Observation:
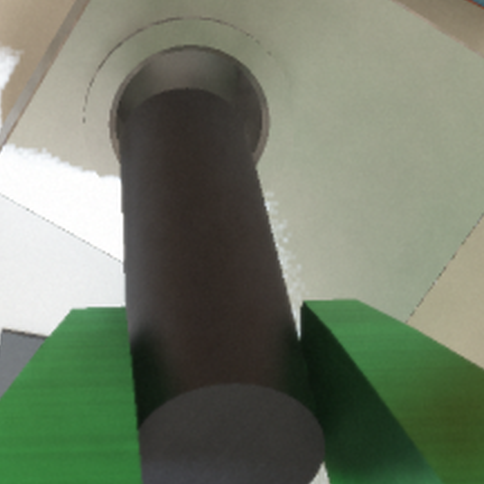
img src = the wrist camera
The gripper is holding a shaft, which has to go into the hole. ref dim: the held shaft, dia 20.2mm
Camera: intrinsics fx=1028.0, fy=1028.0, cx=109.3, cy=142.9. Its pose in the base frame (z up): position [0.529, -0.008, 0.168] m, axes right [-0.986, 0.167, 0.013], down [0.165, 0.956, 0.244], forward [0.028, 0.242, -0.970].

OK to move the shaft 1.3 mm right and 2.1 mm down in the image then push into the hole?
Not yet. That move goes the wrong way. Tilt the shaft's tail end 17° up in the image, pivoting on its tip. Shift the shaft 1.3 mm right and 2.1 mm up in the image. Then slide it straight in.
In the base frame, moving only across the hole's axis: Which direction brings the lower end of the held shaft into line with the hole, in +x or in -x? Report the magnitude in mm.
-x, 1.7 mm
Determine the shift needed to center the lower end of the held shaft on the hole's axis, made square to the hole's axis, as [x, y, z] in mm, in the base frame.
[-1.7, -1.8, 0.0]
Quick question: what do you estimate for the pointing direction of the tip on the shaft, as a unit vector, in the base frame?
[-0.05, -0.29, -0.96]
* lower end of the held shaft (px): (183, 145)
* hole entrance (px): (189, 124)
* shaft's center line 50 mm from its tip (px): (215, 369)
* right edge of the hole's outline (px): (263, 124)
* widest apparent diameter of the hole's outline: 148 px
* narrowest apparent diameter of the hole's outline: 143 px
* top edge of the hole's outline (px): (190, 51)
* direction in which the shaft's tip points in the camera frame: [-0.01, -0.51, 0.86]
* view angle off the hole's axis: 14°
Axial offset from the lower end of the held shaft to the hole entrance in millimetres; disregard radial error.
Unclear when looking along the axis: probably 0 to 14 mm. A side view would settle it.
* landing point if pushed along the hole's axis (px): (181, 137)
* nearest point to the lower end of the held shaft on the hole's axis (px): (192, 132)
